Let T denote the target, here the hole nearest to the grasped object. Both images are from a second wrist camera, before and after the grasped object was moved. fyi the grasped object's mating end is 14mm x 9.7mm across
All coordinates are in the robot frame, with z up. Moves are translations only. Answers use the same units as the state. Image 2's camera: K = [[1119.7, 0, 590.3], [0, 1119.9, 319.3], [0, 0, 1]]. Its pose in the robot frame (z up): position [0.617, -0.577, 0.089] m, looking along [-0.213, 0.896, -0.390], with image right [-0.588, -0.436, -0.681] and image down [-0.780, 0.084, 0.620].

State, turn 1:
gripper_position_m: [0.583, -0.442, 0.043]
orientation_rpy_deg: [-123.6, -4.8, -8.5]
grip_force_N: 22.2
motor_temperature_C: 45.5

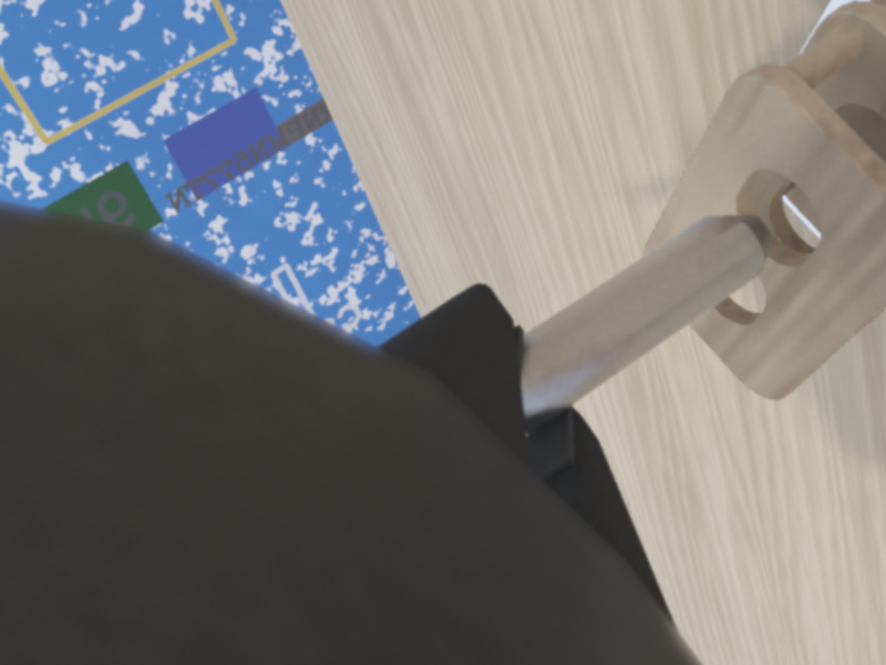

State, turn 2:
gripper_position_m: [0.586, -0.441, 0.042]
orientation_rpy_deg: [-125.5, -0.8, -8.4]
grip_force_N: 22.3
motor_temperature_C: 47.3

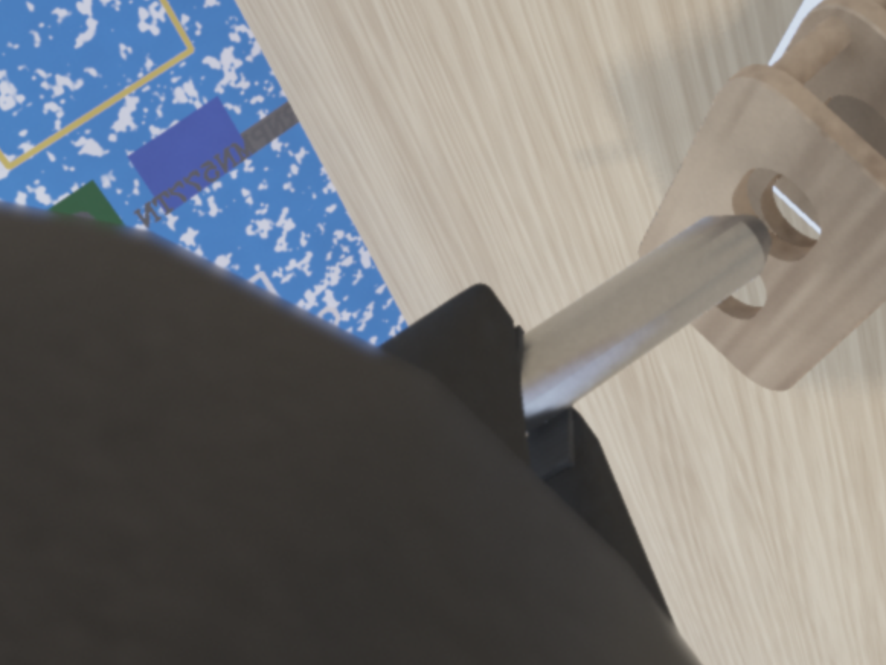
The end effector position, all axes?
[0.586, -0.441, 0.042]

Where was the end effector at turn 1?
[0.583, -0.442, 0.043]

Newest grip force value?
22.3 N
